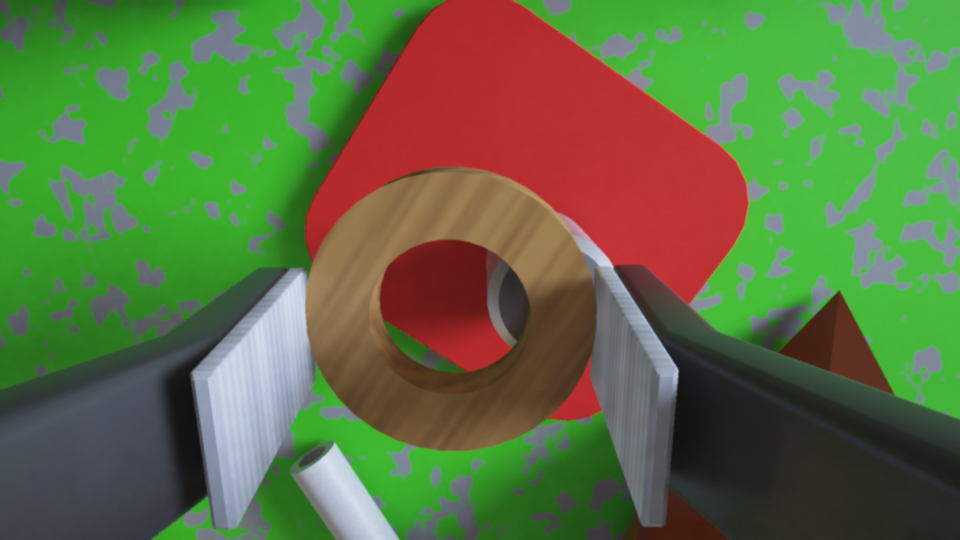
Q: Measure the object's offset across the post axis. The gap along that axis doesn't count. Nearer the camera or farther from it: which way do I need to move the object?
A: Farther from it.

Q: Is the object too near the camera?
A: Yes

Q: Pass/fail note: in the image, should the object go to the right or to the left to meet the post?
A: To the right

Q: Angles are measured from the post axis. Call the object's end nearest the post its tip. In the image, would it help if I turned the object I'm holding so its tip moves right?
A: No

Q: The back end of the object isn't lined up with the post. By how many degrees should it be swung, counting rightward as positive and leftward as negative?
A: +2°

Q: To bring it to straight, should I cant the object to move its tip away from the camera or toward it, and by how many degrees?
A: Tip away from the camera, 2°

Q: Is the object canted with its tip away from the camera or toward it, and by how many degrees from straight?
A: Tip toward the camera, 2°
